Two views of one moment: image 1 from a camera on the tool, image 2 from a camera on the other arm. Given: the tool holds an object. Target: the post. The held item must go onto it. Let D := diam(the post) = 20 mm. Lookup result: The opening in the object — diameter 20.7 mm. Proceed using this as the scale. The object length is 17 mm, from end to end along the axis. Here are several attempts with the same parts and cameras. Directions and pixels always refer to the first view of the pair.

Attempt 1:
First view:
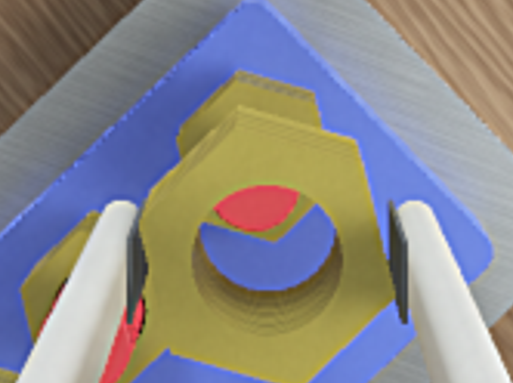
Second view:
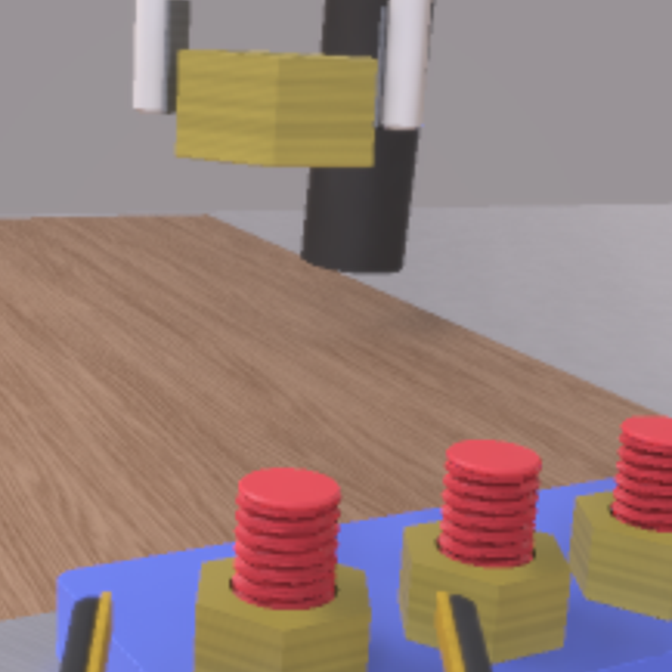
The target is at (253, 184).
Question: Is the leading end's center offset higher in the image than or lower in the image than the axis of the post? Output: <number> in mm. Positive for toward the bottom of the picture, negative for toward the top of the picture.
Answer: -9.4
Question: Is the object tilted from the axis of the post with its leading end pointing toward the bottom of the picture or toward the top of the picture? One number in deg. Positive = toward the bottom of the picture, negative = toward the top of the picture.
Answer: -1
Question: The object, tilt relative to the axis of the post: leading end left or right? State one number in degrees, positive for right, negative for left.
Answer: -1

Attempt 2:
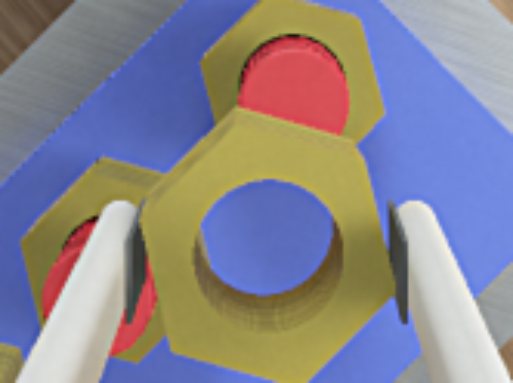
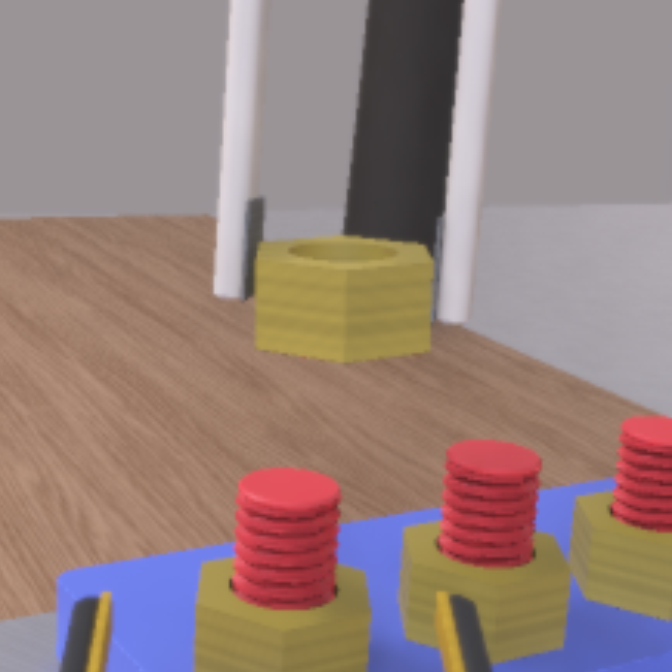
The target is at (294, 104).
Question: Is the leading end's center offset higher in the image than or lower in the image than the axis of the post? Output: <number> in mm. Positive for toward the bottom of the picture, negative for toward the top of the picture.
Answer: 14.6
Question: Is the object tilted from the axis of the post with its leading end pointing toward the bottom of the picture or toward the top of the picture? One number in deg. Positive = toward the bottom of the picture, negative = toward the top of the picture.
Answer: 0
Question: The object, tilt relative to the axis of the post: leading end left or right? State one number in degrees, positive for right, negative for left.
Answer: -2

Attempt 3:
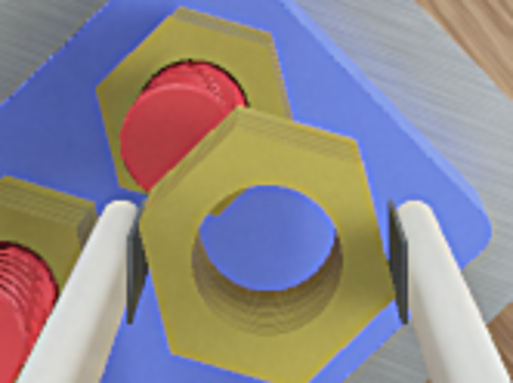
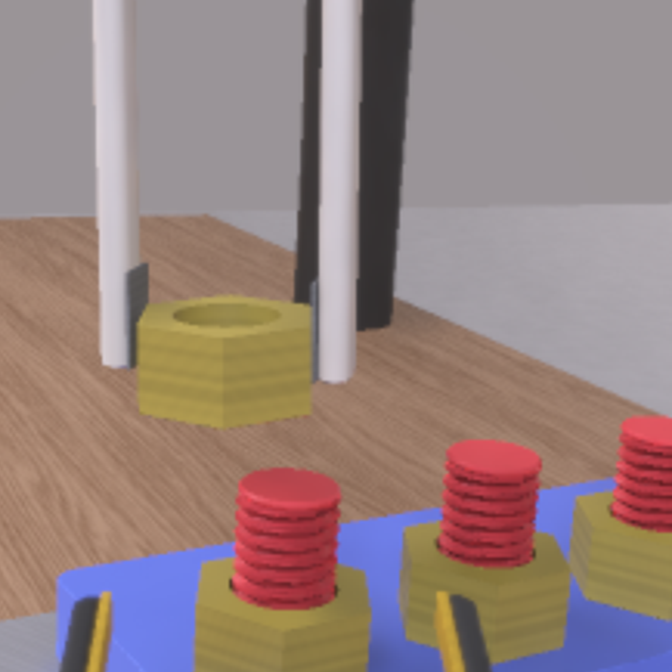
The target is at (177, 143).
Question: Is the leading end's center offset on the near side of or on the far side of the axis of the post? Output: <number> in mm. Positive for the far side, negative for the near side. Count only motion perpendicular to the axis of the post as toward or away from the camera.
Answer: 3.5
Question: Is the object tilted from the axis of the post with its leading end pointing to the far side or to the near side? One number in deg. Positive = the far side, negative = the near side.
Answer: 1
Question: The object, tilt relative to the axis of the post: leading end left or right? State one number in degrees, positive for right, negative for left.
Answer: -3
